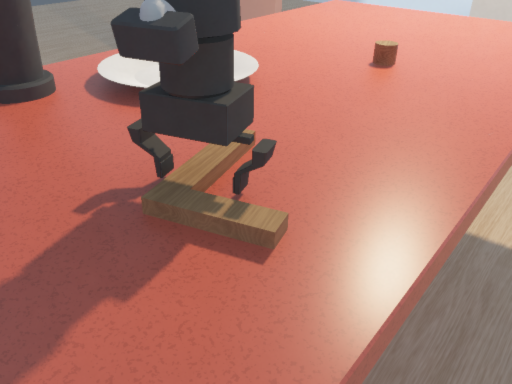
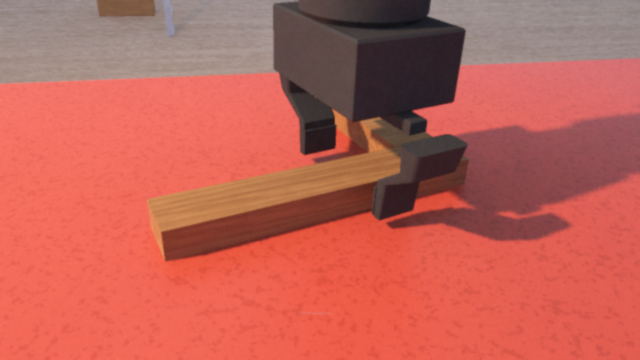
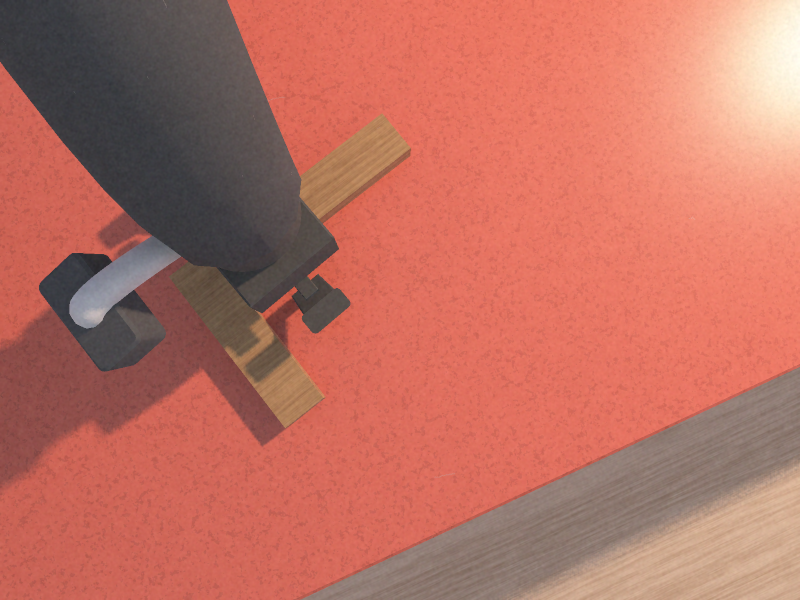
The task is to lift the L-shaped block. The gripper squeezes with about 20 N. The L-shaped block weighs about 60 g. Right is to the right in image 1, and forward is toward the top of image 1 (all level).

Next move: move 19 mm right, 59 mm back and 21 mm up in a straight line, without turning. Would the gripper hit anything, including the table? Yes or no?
Yes
